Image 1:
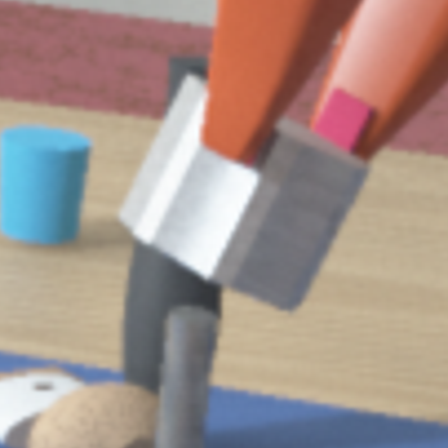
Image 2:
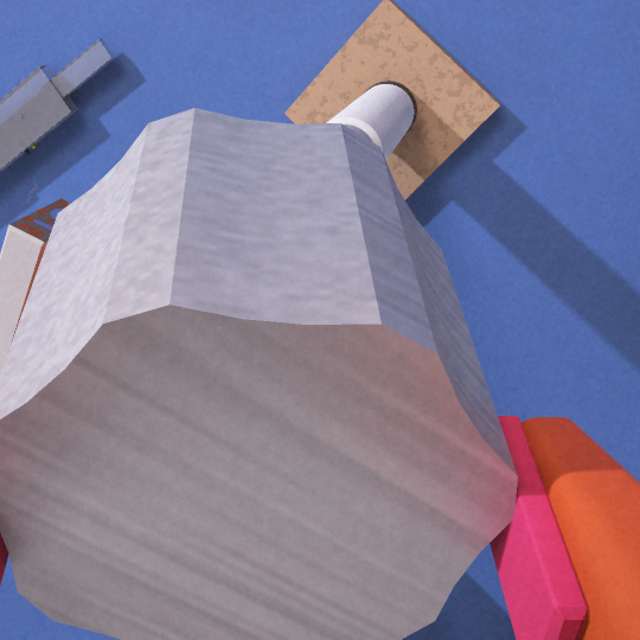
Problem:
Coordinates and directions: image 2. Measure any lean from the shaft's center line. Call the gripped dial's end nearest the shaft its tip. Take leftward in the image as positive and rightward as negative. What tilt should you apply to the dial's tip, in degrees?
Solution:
-15°
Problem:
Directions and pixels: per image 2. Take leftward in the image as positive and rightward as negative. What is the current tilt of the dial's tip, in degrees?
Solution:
15°
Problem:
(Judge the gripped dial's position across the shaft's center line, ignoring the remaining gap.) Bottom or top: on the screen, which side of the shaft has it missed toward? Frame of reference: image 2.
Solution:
bottom
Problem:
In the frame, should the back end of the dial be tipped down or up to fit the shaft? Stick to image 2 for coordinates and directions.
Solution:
up
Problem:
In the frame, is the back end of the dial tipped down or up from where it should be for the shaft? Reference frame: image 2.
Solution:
down
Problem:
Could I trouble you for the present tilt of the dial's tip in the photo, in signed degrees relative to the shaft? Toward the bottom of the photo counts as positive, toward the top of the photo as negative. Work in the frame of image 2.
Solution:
-15°
